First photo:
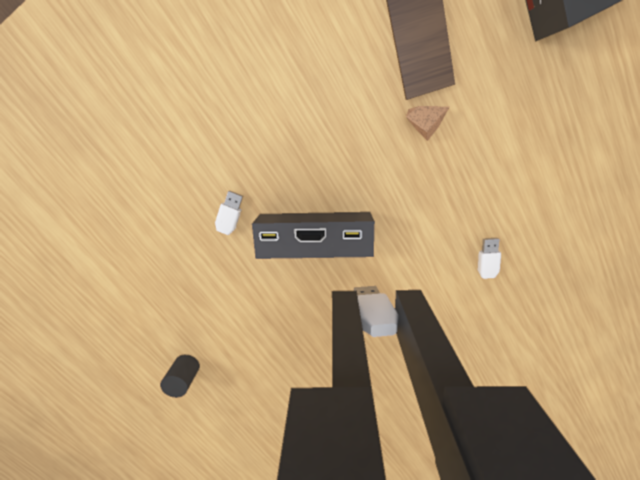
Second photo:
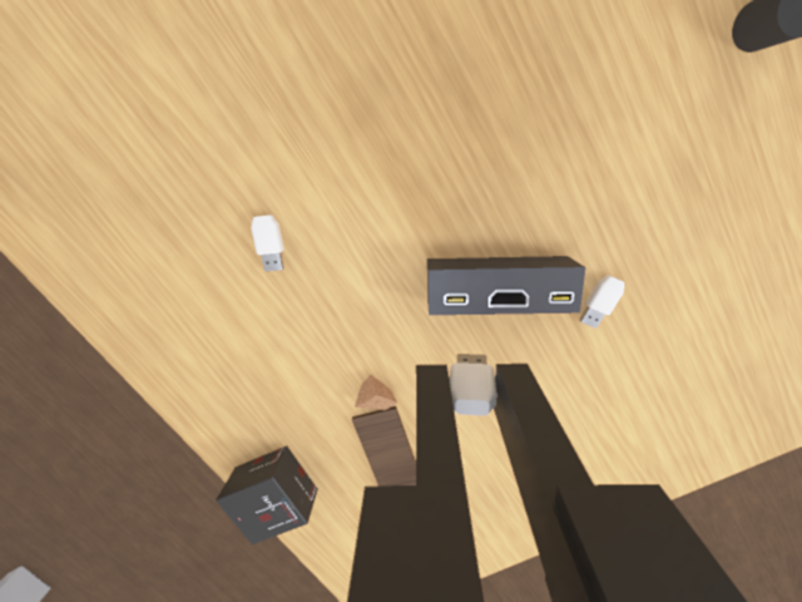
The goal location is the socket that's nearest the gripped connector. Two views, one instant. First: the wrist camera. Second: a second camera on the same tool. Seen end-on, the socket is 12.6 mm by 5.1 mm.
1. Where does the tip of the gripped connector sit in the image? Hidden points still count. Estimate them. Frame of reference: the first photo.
(364, 290)
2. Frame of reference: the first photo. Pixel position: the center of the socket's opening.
(352, 234)
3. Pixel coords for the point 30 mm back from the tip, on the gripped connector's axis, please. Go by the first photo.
(380, 322)
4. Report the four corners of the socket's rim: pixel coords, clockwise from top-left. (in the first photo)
(343, 231), (360, 231), (360, 237), (344, 238)
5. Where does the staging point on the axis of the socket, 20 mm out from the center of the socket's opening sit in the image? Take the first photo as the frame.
(354, 243)
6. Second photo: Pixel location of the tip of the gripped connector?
(471, 358)
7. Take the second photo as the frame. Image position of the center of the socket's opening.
(456, 299)
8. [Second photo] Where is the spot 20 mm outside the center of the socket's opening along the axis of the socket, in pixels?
(459, 311)
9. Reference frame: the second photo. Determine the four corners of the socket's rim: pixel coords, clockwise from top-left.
(445, 295), (466, 295), (466, 303), (445, 303)
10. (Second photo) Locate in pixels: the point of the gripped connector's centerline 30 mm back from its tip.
(472, 398)
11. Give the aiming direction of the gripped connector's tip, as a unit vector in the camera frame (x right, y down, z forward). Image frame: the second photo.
[0.14, -0.33, 0.93]
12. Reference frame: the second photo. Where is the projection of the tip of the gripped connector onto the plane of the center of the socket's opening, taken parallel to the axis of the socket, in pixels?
(453, 295)
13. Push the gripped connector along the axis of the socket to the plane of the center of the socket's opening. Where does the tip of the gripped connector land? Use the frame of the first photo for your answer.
(354, 238)
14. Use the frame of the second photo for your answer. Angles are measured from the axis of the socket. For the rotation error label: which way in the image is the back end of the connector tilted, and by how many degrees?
Left, 7°
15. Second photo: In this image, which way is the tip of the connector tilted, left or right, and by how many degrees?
Right, 7 degrees
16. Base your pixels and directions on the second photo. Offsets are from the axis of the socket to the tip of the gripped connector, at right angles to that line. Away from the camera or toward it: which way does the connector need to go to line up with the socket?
away
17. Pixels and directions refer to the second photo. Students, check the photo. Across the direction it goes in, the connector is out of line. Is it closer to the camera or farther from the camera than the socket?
Closer
